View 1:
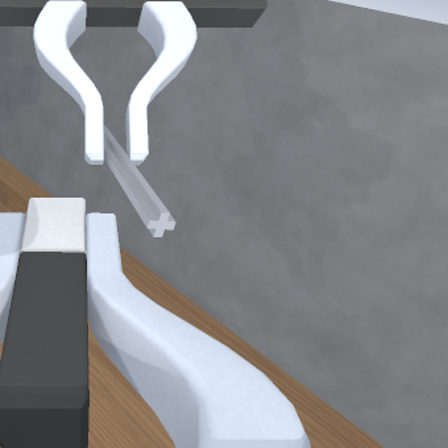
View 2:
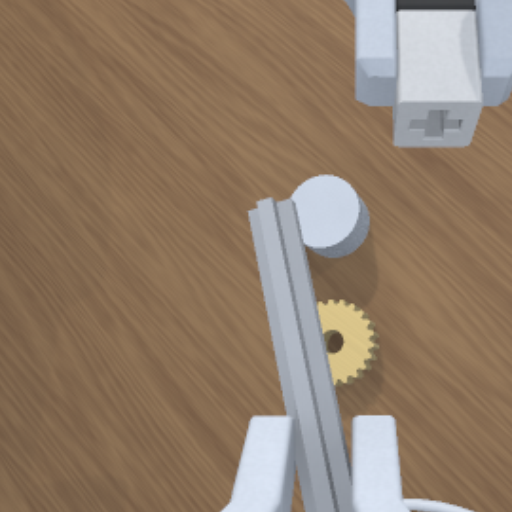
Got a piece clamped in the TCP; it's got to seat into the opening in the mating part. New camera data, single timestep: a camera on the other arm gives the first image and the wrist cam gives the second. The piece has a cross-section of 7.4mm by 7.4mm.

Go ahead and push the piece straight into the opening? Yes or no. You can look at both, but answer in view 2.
No. Tilt the piece's rear end 12.5° to the left and 3.3° toward the viewer, pivoting on its tip. Roll it 12.3° clockwise, as seen from its rear end. Move the piece 26.0 mm to the right and 8.9 mm toward the viewer. Then guide it straight in.

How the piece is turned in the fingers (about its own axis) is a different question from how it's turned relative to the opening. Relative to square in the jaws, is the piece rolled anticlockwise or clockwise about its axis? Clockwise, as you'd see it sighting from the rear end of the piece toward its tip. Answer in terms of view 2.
anticlockwise
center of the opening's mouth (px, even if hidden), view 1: (57, 220)
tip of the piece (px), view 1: (161, 225)
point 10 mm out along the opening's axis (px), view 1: (59, 195)
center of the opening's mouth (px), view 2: (435, 125)
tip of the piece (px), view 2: (271, 207)
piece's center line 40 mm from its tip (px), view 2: (321, 456)
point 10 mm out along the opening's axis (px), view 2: (438, 183)
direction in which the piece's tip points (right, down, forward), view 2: [-0.22, -0.94, 0.25]
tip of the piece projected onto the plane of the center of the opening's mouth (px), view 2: (274, 154)
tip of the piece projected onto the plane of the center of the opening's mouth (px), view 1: (168, 251)
